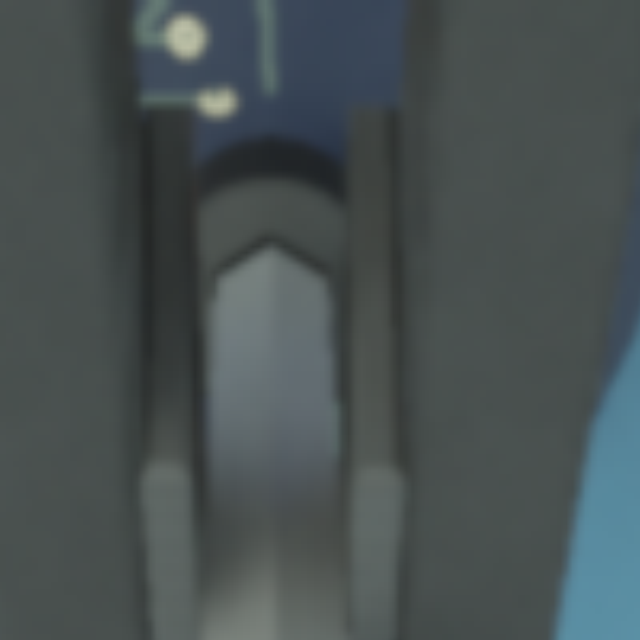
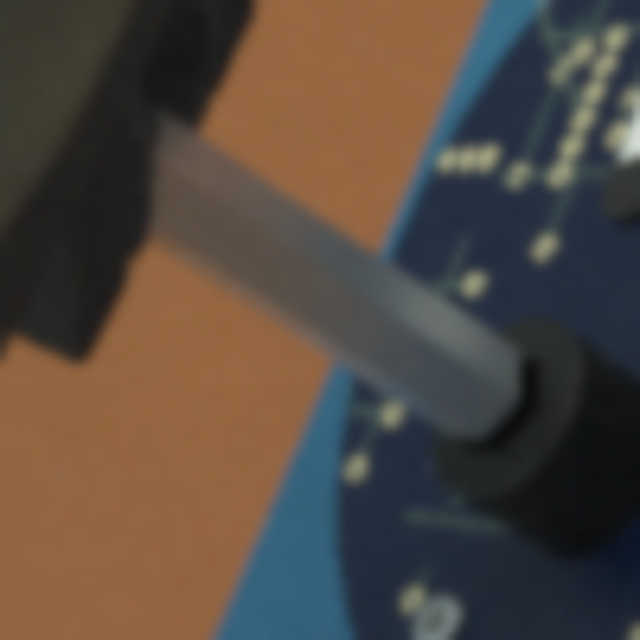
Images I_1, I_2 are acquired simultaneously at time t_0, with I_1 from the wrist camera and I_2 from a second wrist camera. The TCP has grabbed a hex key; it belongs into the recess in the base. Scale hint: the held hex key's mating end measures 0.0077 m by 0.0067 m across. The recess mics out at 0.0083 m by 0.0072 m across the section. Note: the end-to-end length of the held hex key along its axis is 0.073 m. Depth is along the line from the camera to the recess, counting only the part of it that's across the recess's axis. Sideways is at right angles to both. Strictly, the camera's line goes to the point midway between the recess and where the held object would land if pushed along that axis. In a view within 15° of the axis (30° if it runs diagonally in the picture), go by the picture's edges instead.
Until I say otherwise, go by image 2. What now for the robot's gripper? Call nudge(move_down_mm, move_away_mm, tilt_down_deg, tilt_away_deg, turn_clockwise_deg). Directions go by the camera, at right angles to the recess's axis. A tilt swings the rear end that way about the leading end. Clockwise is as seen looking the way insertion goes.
nudge(0.0, 0.1, 0, 0, -3)
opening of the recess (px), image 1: [272, 305]
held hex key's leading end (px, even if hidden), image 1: [272, 311]
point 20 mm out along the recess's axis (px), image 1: [270, 416]
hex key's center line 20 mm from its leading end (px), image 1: [273, 425]
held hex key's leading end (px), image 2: [487, 395]
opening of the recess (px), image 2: [501, 404]
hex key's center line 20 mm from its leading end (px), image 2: [280, 259]
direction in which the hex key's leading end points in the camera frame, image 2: [0.74, 0.45, 0.50]
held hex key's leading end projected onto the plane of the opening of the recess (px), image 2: [501, 404]
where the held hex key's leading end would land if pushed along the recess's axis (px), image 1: [272, 304]
